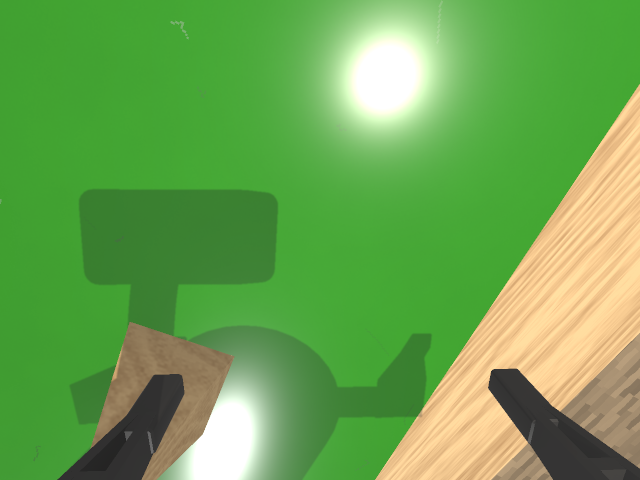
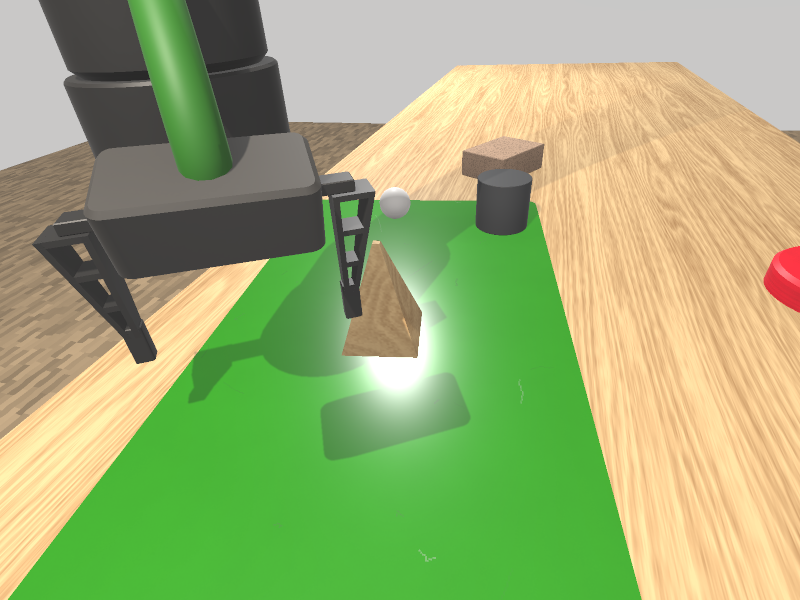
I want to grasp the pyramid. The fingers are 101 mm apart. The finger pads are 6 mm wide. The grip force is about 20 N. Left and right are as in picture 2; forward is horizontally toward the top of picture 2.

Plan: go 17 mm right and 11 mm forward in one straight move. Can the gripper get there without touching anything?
Yes
